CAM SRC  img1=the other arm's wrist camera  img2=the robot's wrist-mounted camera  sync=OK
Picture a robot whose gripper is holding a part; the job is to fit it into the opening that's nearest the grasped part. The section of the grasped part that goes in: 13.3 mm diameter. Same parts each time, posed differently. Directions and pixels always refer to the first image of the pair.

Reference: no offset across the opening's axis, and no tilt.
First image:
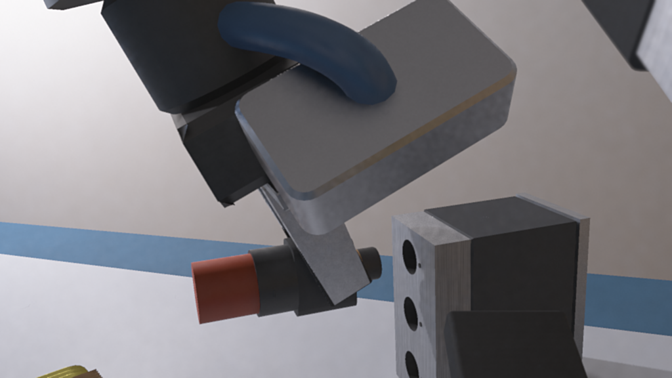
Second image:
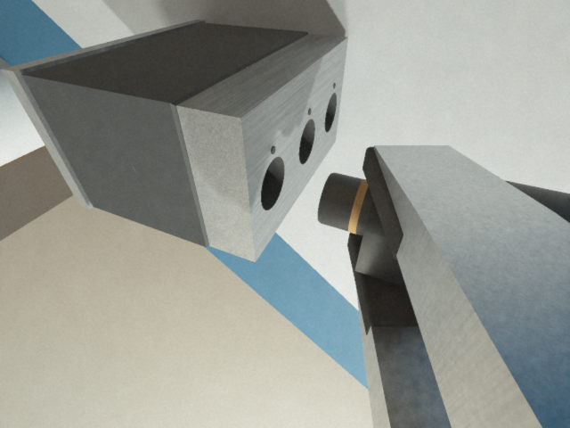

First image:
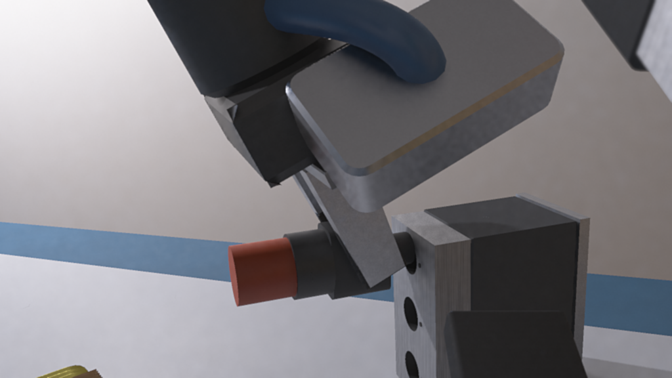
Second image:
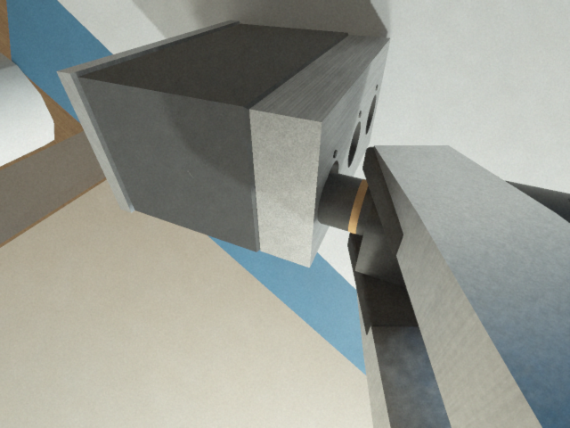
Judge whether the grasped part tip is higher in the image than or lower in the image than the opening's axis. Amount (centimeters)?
0.40 cm higher
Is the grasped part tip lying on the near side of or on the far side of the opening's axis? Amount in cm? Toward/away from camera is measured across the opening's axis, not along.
0.16 cm to the near side
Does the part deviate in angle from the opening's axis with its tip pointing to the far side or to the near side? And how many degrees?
0.0°
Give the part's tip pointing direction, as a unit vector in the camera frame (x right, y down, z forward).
[0.95, -0.12, 0.28]

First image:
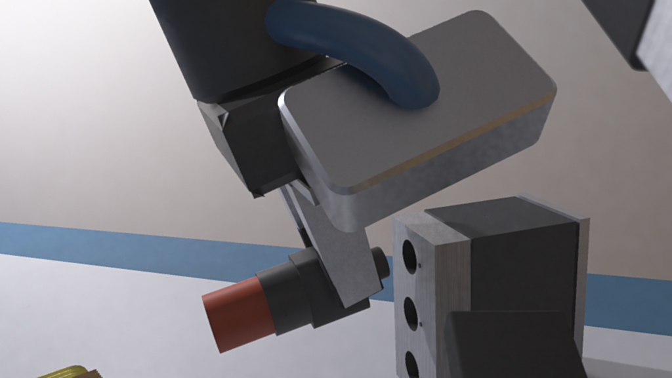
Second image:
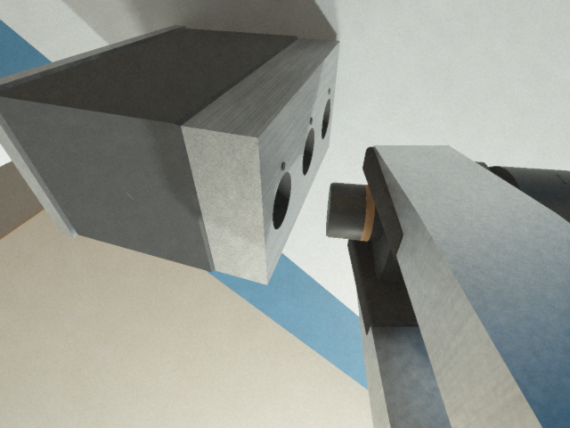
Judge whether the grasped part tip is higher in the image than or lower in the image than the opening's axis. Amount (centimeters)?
0.00 cm
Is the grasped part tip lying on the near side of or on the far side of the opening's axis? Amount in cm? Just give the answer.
0.04 cm to the near side
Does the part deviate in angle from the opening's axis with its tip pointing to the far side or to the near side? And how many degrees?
4.5° to the near side
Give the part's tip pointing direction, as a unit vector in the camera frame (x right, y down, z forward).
[0.93, -0.31, 0.22]

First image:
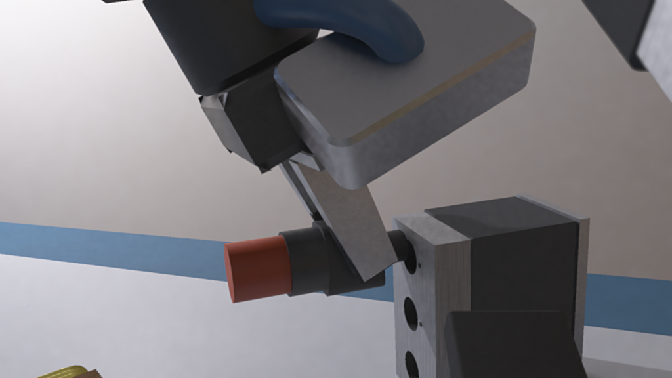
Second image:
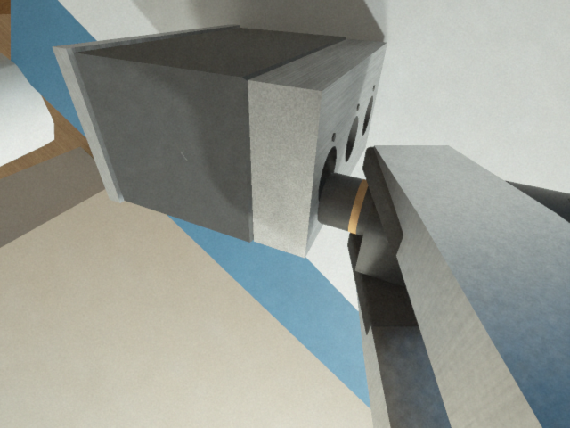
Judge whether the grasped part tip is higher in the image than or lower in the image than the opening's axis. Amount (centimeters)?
0.54 cm higher
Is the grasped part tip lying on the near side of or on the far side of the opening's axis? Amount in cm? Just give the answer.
0.23 cm to the far side
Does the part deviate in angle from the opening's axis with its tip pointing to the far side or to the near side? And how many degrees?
0.0°
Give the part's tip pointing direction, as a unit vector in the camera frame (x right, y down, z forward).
[0.95, -0.12, 0.28]

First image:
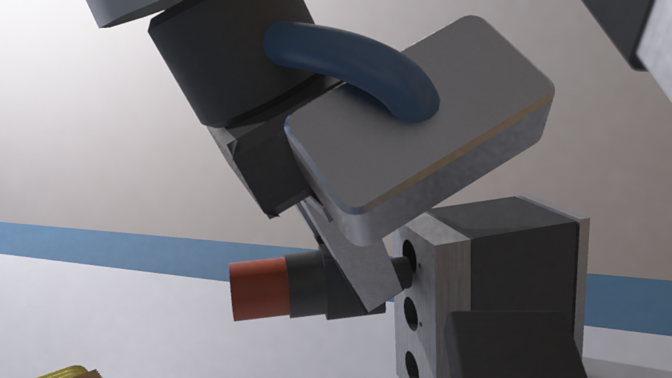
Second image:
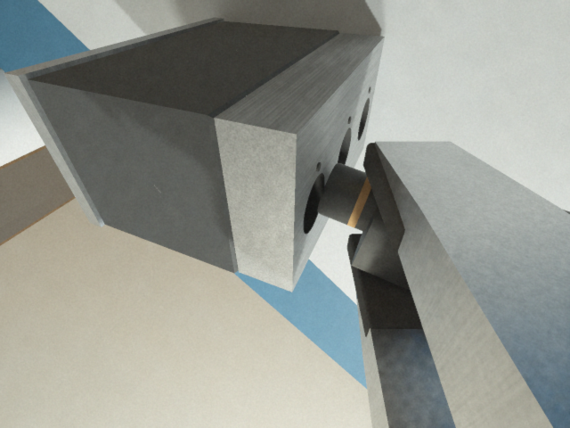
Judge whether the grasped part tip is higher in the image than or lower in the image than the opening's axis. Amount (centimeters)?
0.60 cm lower
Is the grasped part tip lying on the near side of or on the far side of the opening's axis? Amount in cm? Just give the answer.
0.19 cm to the far side
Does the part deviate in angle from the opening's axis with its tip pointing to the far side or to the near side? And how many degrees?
7.6° to the near side
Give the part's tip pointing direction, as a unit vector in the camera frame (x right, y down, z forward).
[0.99, -0.09, 0.14]
